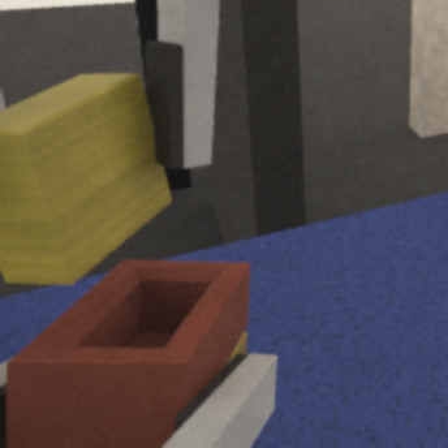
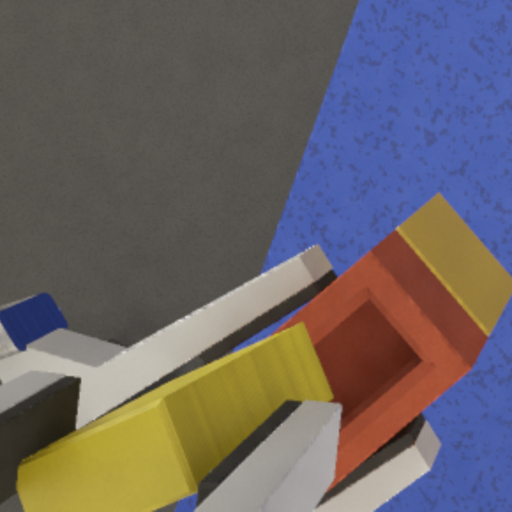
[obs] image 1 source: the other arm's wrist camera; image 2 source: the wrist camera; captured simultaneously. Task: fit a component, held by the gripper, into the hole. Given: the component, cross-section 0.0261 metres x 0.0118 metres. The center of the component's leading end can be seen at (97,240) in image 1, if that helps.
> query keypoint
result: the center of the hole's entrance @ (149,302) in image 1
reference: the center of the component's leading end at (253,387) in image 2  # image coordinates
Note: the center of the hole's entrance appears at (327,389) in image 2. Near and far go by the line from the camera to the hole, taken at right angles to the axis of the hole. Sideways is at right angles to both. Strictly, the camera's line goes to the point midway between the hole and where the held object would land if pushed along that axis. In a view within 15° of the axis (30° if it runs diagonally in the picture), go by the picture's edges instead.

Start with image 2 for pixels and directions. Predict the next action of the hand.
Tilt the component's rear end 15.1° right, pivoting on its leading end. Twist it 14.8° counterclockwise, as seen from its rear end. Shift the component 6.6 mm right and 5.6 mm down in the image. Then push it straight in.

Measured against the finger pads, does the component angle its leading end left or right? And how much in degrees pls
13.6° right

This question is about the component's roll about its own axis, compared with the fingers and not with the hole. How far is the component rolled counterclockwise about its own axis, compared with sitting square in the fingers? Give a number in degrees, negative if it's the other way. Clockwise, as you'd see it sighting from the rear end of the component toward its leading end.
31.5
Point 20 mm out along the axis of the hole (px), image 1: (152,196)
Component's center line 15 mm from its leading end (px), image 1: (75,164)
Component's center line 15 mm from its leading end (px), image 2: (174,434)
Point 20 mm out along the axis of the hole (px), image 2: (273,451)
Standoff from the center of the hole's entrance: 12.0 mm
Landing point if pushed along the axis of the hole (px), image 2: (286,355)
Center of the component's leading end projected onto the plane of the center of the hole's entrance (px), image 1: (96,305)
